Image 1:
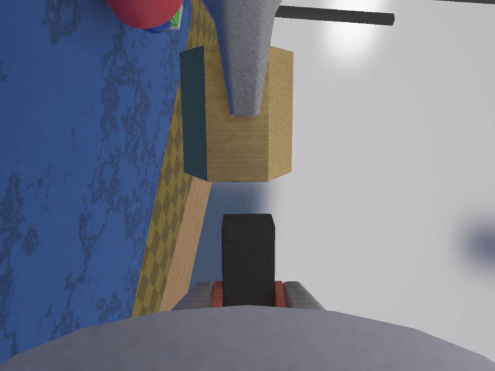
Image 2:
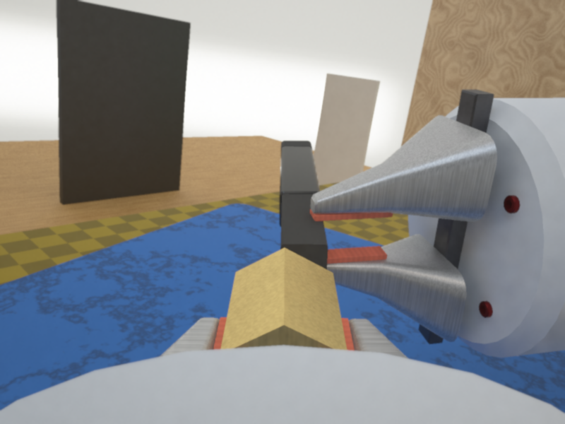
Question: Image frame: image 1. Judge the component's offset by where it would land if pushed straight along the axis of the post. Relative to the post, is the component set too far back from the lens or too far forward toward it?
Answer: Too far back from the lens, 5 mm.
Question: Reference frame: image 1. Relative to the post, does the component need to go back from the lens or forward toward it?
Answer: Forward toward the lens, 5 mm.
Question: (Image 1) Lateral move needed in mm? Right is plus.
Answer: 2 mm
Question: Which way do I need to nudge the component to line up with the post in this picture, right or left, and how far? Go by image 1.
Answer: Right, 2 mm
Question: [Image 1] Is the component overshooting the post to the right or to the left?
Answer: left
